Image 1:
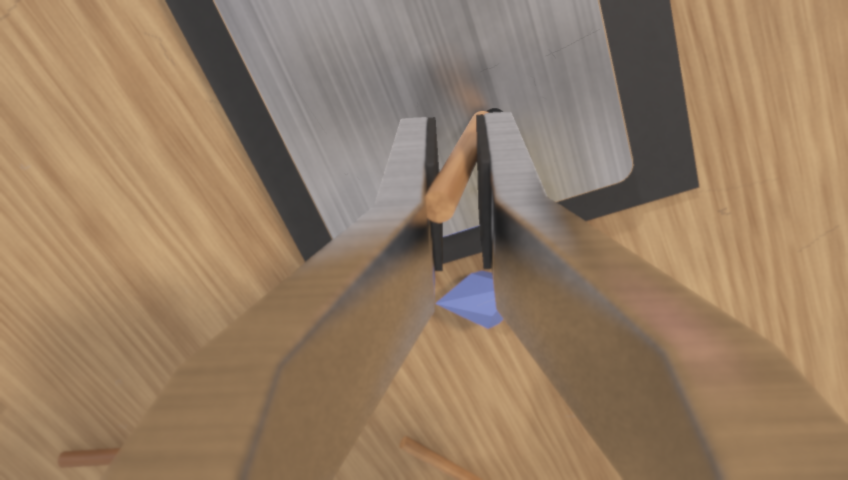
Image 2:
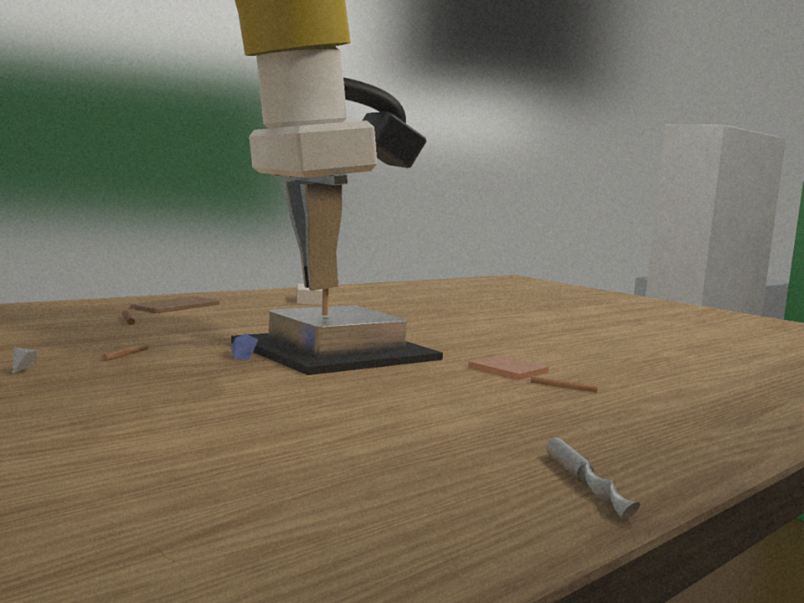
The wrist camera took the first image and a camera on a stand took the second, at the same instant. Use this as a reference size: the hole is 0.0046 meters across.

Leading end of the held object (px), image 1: (482, 122)
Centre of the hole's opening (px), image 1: (494, 119)
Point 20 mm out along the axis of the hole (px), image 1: (503, 154)
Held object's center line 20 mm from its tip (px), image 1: (465, 154)
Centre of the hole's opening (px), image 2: (325, 318)
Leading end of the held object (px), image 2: (324, 315)
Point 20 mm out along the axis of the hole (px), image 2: (327, 289)
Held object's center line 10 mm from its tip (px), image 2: (325, 300)
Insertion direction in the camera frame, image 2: [-0.07, 0.99, 0.15]
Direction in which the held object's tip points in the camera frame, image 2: [-0.03, 1.00, -0.04]
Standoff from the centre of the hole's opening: 1.7 mm
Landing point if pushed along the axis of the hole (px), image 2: (324, 317)
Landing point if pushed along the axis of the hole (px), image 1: (482, 119)
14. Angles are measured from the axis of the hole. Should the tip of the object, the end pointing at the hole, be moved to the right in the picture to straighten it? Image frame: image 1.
No
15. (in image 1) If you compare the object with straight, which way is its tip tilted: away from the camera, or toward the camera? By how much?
Away from the camera, 4 degrees
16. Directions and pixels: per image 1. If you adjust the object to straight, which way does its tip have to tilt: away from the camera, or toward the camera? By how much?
Toward the camera, 4 degrees
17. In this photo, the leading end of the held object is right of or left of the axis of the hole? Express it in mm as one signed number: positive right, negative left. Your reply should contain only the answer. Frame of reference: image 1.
-2.3
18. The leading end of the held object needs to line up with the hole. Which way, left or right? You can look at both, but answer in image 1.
Right
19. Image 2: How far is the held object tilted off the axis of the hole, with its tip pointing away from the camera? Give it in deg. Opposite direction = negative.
-11
